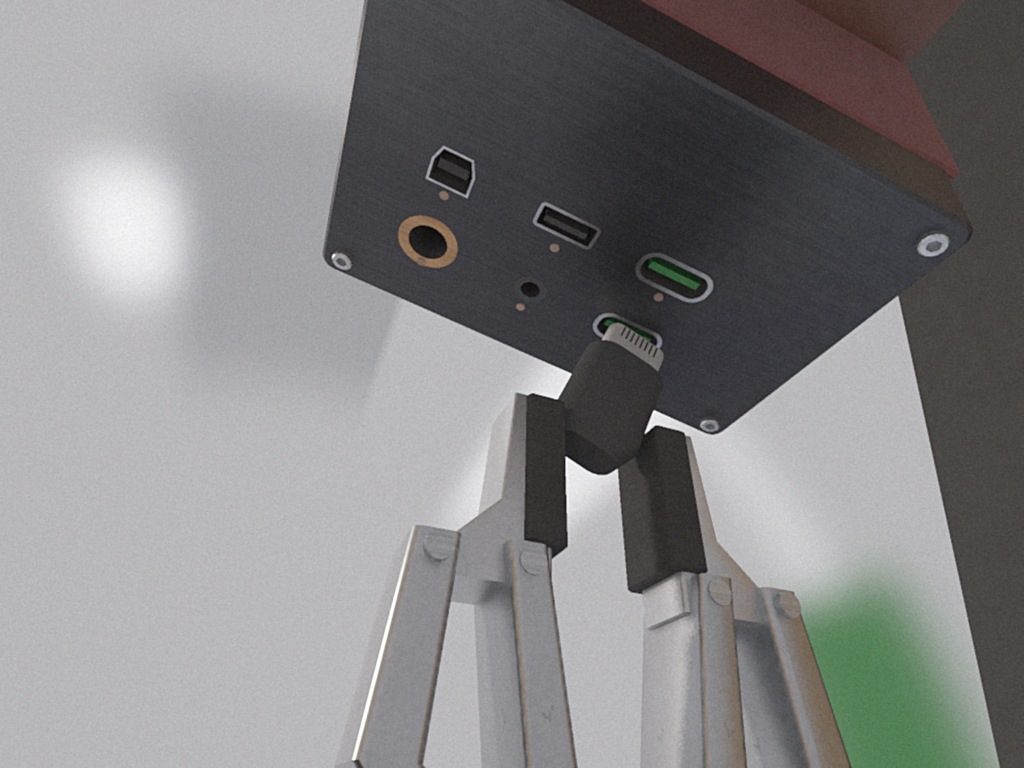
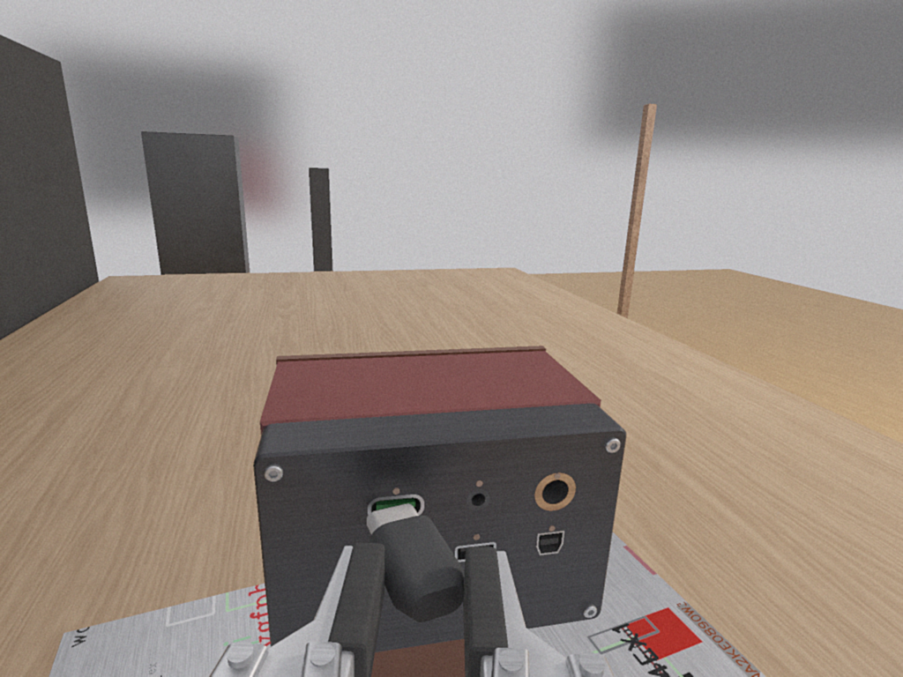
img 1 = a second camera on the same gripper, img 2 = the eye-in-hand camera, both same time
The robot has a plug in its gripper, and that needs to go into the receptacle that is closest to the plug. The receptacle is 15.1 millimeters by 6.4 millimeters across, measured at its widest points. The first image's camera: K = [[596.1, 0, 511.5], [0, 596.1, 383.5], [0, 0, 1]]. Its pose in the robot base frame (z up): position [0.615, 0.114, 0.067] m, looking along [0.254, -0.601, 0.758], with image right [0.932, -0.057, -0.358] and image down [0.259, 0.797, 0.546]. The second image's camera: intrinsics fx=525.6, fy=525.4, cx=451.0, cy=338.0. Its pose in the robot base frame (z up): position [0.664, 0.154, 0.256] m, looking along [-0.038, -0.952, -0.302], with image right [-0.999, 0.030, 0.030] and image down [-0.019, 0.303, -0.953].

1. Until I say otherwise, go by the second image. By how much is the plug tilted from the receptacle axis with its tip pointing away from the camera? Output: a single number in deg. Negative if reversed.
-2

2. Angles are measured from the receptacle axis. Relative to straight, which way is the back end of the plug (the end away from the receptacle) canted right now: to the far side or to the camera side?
Far side

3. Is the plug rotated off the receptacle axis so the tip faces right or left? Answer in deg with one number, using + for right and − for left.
-13

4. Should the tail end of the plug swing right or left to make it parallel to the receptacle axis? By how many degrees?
Left, 13 deg

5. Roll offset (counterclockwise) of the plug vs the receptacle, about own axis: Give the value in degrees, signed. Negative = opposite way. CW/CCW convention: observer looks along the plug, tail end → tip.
-1

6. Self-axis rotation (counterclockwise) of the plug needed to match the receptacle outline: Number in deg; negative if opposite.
1
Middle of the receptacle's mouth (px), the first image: (627, 334)
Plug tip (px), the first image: (635, 343)
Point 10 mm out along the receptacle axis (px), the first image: (623, 364)
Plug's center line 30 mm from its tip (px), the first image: (594, 430)
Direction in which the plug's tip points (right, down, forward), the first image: [0.41, -0.63, 0.65]
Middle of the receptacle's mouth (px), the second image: (396, 507)
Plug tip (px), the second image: (390, 515)
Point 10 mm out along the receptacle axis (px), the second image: (399, 528)
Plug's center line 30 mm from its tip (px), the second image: (428, 585)
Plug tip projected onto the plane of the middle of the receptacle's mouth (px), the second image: (389, 510)
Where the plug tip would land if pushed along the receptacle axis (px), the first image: (636, 336)

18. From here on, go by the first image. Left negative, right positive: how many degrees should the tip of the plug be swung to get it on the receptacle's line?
-12°
